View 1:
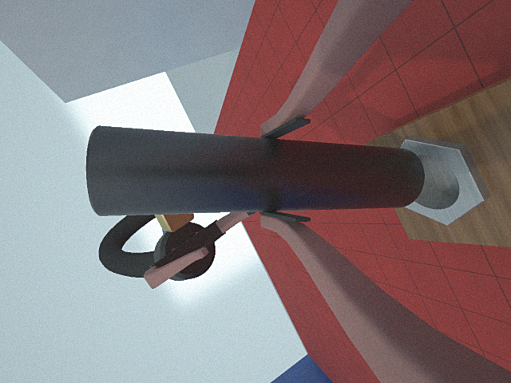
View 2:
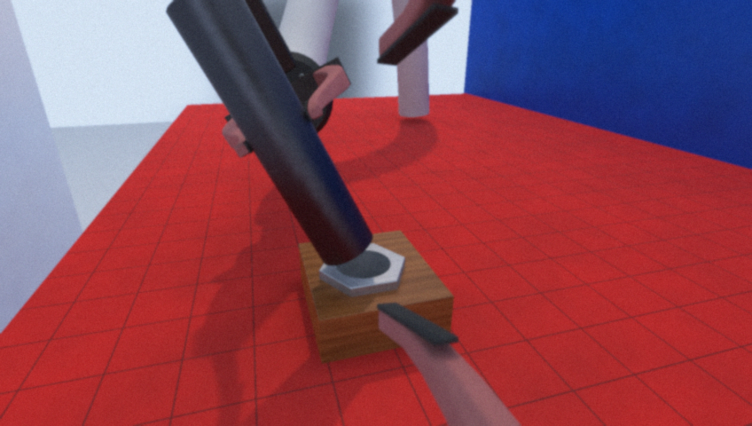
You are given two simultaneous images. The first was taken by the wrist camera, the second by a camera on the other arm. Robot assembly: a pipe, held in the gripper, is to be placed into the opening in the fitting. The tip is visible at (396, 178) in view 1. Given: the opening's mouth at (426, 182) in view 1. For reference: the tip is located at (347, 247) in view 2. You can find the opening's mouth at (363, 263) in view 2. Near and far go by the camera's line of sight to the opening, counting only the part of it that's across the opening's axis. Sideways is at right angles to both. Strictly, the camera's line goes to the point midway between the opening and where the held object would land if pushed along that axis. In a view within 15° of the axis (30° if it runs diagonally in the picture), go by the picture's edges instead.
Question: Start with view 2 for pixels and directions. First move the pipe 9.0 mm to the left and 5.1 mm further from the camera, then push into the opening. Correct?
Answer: No. That move goes the wrong way. Tilt the pipe's tail end 26° to the right, pivoting on its tip. Shift the pipe 9.0 mm to the right and 5.1 mm further from the camera. Then push it straight in.
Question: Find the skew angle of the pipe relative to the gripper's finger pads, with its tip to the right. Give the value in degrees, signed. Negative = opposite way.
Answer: 0
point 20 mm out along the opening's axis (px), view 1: (400, 199)
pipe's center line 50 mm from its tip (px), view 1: (316, 176)
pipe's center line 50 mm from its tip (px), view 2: (303, 171)
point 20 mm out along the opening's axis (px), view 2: (363, 232)
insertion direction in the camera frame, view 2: [0.00, 0.92, 0.39]
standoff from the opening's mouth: 13.9 mm
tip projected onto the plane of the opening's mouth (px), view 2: (348, 268)
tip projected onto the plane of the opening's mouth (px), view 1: (413, 167)
